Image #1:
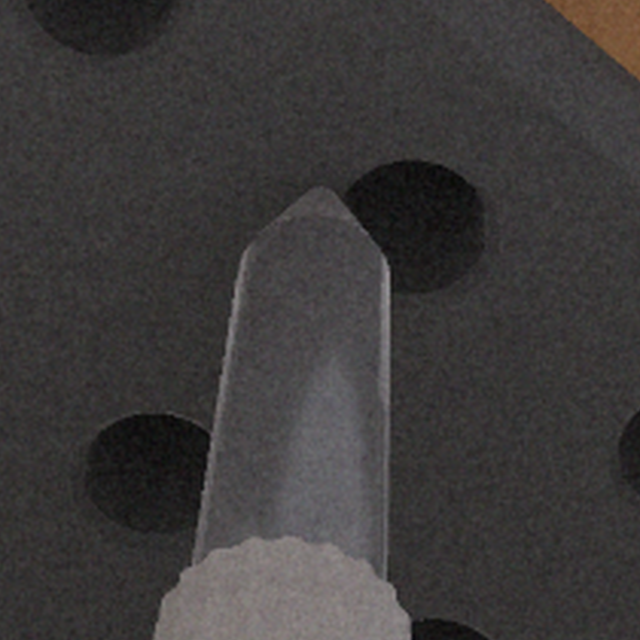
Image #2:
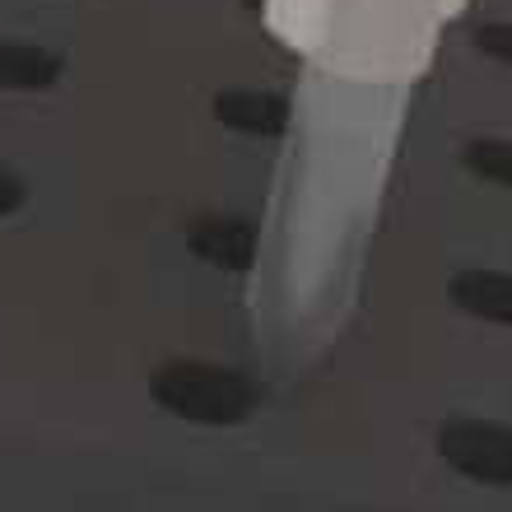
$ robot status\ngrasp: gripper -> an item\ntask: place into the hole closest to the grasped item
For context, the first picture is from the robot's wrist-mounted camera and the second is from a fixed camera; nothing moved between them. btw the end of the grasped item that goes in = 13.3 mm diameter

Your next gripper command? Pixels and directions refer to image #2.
Tilt the item's rear end 2° towards the camera, pivoting on its tip. Shift the item 9.2 mm left and 2.9 mm towards the camera. Then guide it straight in.
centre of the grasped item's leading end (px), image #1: (320, 201)
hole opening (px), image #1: (411, 234)
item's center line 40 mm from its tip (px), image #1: (293, 528)
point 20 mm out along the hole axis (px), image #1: (419, 370)
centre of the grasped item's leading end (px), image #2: (278, 382)
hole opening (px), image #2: (205, 386)
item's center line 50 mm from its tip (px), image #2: (363, 45)
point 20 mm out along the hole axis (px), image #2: (234, 261)
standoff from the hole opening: 1.2 mm
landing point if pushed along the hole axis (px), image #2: (276, 389)
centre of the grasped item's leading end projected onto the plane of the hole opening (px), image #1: (320, 194)
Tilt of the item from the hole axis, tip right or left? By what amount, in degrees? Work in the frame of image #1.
right, 1°
